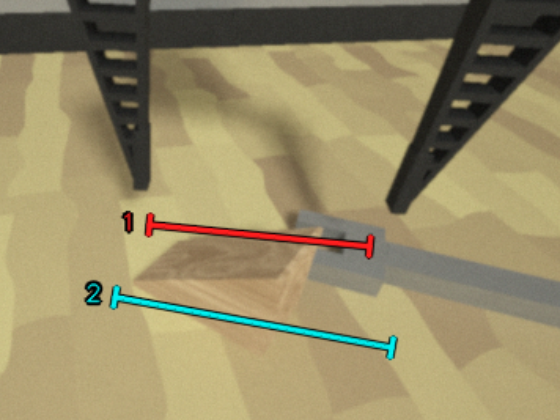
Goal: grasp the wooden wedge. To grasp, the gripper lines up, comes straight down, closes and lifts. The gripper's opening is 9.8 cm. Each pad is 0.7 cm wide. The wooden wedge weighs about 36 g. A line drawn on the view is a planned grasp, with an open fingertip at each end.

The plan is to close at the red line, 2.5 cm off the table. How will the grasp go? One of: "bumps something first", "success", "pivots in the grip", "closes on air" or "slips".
slips
